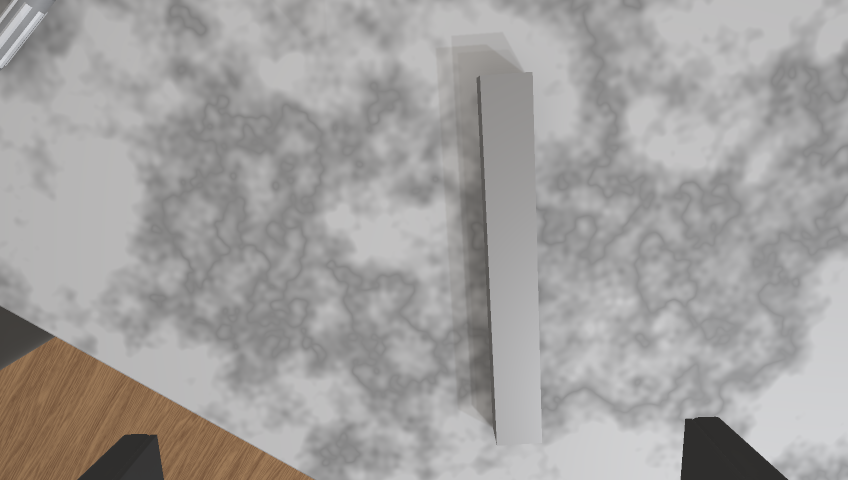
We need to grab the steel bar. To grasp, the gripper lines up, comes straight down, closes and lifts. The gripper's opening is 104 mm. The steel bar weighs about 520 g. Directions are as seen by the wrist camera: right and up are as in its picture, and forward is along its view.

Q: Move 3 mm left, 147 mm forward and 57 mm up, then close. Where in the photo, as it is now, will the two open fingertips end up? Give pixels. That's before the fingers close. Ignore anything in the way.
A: [305, 223] and [528, 216]

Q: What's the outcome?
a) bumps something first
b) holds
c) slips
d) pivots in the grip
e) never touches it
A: a
